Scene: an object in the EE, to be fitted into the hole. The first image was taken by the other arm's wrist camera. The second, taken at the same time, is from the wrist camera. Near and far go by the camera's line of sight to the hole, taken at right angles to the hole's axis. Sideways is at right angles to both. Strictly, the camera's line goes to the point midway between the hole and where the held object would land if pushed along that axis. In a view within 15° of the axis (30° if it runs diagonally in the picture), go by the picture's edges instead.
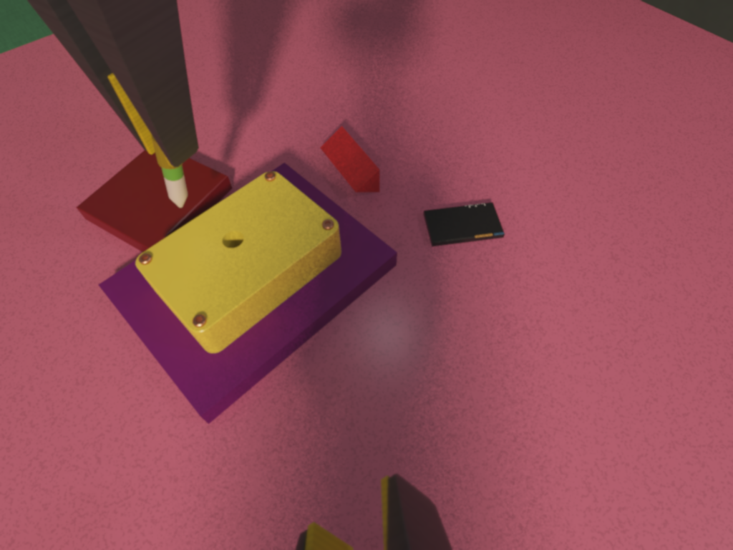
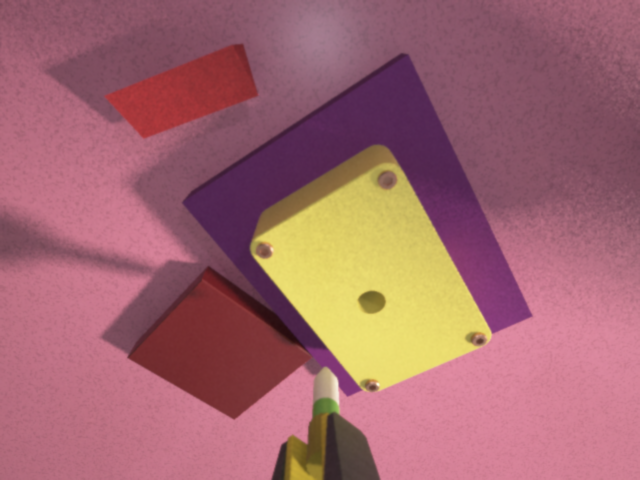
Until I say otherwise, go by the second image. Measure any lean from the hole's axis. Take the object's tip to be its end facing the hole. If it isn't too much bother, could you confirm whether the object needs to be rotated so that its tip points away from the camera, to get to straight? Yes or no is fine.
No
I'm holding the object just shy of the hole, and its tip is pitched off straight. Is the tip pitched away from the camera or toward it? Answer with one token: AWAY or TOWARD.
AWAY
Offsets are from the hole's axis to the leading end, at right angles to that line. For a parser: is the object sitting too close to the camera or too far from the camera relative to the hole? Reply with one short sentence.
It is too far from the camera.
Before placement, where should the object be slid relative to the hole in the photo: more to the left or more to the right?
It should be slid more to the right.
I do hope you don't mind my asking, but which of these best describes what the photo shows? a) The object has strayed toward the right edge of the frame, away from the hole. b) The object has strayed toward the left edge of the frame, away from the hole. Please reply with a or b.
b
